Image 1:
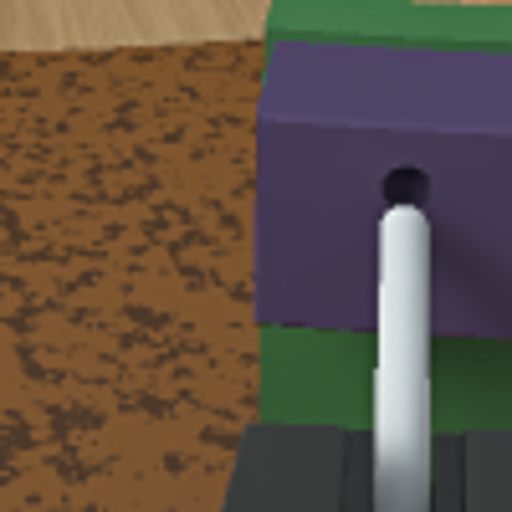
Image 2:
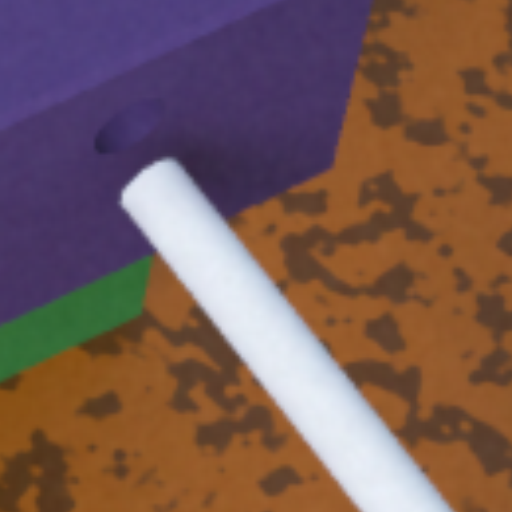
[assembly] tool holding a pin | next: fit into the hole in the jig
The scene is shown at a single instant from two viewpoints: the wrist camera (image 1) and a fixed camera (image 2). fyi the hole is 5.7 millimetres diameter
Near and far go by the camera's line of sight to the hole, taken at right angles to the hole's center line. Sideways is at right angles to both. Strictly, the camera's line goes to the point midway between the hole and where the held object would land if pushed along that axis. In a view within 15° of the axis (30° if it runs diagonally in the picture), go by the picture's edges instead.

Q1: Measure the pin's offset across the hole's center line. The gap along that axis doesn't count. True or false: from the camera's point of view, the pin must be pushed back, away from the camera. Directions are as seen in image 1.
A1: False
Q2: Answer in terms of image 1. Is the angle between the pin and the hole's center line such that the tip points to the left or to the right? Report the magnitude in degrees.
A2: left, 2°
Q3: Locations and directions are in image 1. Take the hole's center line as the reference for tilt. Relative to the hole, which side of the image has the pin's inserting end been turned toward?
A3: Left
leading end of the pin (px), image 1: [404, 225]
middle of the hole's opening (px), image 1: [406, 188]
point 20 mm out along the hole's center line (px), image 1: [397, 284]
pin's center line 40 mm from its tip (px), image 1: [402, 444]
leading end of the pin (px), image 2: [150, 183]
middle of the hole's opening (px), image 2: [129, 126]
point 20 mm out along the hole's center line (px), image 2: [286, 344]
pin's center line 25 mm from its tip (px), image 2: [360, 452]
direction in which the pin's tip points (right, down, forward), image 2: [-0.49, -0.76, 0.43]
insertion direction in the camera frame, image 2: [-0.45, -0.78, 0.43]
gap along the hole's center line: 3.3 mm
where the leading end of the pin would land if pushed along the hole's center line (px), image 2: [124, 148]
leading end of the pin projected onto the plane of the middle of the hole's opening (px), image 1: [405, 210]
